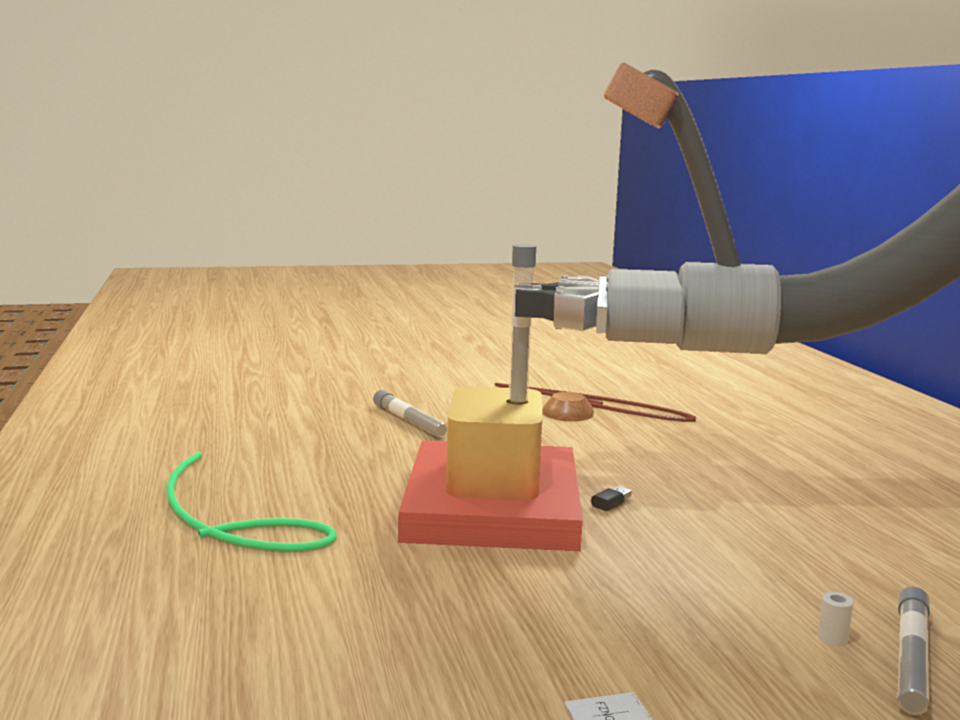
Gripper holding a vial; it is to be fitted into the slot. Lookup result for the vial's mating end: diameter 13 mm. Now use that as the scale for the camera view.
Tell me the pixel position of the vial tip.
(518, 400)
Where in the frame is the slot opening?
(517, 401)
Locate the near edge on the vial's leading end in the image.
(518, 402)
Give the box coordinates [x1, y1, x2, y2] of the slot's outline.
[505, 398, 528, 404]
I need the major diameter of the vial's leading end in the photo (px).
17
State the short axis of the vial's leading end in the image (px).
5
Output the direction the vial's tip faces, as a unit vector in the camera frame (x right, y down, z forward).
[-0.03, 0.97, 0.26]
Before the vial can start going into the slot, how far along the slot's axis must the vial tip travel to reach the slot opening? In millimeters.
1.1 mm
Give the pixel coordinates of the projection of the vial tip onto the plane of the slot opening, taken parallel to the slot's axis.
(518, 401)
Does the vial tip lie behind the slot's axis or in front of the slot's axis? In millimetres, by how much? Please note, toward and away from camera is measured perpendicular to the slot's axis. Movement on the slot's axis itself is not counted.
Hard to tell from this view: somewhere between 2.0 mm in front and 9.0 mm behind. A closer look or another angle would help.
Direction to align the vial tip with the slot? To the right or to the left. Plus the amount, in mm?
0.6 mm left
